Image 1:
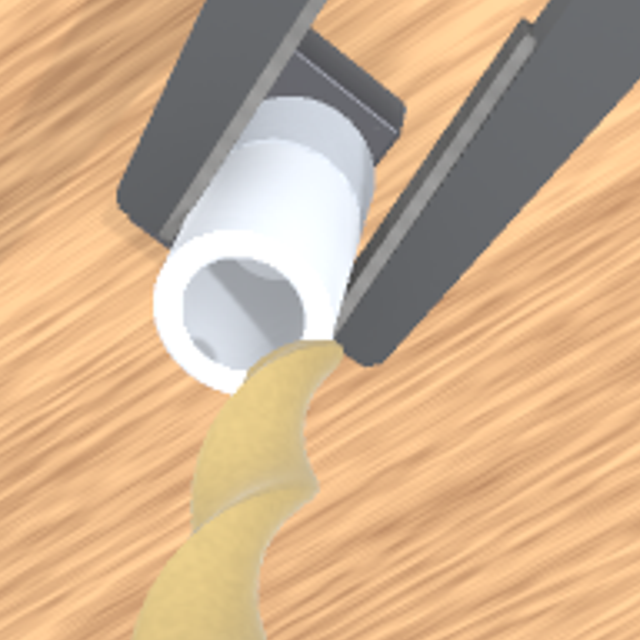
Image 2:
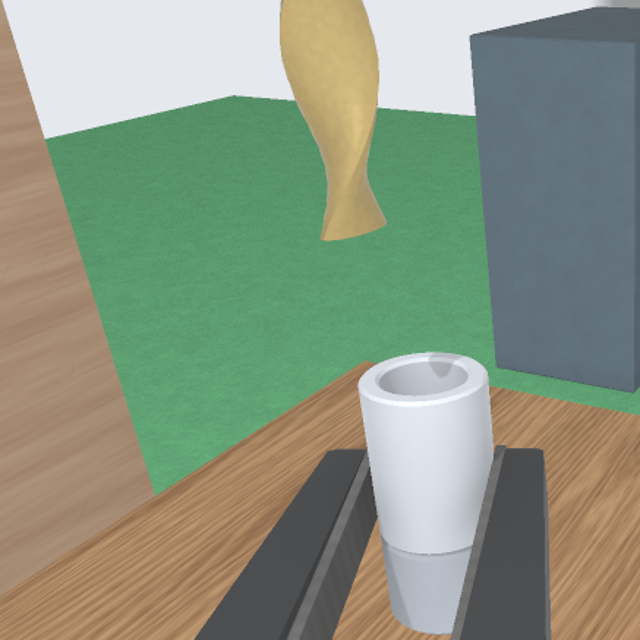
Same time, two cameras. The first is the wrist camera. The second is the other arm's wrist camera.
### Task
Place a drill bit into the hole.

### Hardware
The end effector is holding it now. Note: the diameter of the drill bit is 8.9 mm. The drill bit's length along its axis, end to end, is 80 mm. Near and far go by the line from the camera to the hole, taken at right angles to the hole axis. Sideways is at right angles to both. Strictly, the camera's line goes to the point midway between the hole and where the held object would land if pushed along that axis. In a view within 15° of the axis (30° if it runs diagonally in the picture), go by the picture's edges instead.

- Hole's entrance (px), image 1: [242, 317]
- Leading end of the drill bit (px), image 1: [292, 368]
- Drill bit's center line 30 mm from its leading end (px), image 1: [228, 571]
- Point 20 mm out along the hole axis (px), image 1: [201, 425]
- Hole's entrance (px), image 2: [423, 375]
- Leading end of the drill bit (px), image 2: [354, 230]
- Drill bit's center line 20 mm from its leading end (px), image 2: [325, 19]
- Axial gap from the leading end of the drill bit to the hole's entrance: 20.4 mm
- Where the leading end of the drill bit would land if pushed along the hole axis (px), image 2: [379, 406]
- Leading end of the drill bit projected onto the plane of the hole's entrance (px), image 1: [326, 262]

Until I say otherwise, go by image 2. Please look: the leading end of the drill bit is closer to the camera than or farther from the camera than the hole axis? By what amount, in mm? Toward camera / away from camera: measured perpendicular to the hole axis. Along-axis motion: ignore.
Closer, 7.6 mm
